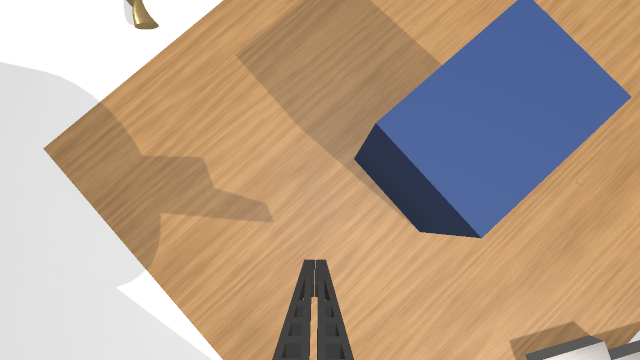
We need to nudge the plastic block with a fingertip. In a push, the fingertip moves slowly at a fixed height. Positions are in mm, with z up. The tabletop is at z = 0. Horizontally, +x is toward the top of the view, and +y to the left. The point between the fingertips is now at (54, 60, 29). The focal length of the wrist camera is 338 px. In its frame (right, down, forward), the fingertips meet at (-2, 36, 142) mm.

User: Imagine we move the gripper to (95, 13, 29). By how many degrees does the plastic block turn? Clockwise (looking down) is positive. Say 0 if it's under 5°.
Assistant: 0

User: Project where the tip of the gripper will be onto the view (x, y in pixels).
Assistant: (423, 169)

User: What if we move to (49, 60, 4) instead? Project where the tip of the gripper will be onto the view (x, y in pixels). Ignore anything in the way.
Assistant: (315, 270)

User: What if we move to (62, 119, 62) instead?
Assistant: (131, 253)
